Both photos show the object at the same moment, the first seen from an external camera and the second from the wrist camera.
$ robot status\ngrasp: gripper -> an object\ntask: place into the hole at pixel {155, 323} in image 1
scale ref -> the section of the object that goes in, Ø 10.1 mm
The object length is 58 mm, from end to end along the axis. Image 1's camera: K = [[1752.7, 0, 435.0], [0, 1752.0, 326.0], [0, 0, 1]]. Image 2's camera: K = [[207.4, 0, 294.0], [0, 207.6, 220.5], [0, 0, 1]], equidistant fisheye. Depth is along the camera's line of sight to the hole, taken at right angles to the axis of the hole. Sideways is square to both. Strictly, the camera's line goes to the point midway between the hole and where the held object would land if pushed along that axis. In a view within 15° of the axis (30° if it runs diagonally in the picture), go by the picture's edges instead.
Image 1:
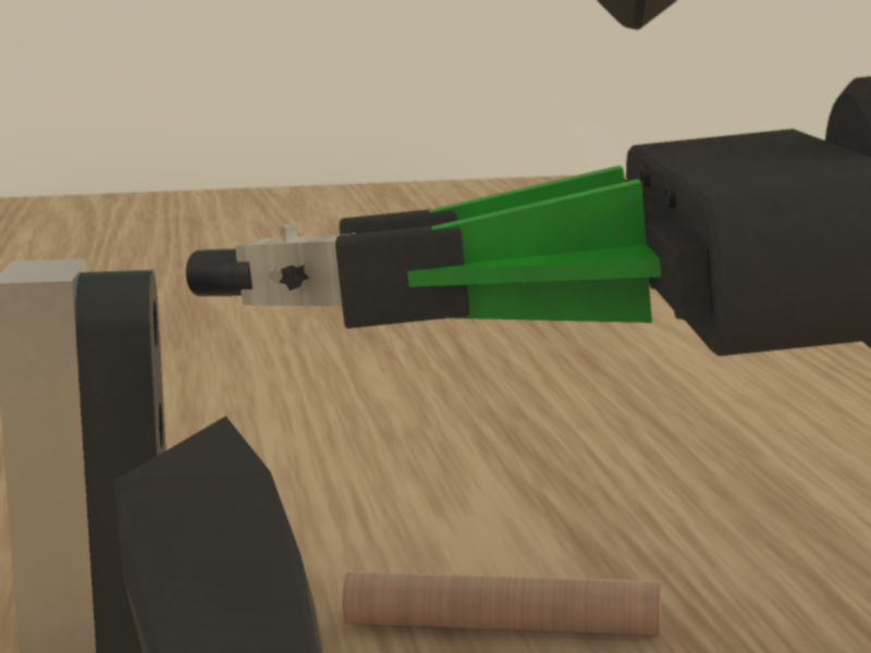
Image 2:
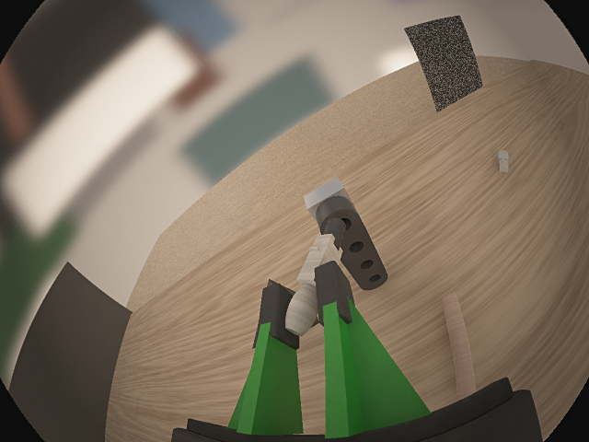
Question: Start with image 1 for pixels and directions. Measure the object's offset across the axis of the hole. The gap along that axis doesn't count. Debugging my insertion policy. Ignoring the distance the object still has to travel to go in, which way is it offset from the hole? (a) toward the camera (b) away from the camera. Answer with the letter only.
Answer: a
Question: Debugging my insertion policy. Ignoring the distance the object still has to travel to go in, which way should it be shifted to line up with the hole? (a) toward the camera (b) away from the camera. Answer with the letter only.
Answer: b
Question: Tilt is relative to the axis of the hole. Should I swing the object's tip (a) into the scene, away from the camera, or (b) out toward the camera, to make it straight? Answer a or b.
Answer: b
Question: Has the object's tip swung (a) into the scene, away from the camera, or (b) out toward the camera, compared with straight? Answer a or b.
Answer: a
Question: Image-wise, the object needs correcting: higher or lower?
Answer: Lower
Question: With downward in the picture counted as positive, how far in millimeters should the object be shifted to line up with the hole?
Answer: +10.5 mm
